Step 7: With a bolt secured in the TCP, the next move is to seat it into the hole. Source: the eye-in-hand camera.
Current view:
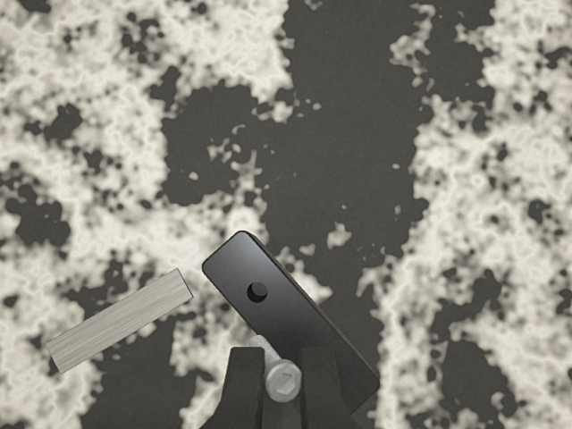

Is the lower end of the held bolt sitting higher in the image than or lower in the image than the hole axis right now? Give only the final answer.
lower
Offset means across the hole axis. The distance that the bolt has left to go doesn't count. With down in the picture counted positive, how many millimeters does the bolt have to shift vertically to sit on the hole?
-15.5 mm
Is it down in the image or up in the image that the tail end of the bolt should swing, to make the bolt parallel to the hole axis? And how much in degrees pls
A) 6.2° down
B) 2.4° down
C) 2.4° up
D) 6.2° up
C
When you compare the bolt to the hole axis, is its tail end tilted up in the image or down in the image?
down
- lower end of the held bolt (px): (257, 343)
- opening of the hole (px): (257, 292)
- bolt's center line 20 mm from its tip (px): (270, 362)
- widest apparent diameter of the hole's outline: 21 px
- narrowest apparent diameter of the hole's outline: 21 px
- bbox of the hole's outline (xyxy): [246, 281, 267, 302]
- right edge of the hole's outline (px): (267, 292)
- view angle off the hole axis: 6.9°
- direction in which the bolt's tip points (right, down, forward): [-0.25, 0.05, 0.97]
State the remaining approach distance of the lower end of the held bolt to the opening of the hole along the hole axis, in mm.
Can't tell exactly from nearly end-on: about 1 to 17 mm. A side view would settle it.
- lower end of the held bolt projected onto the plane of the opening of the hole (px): (259, 336)
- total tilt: 14.7°
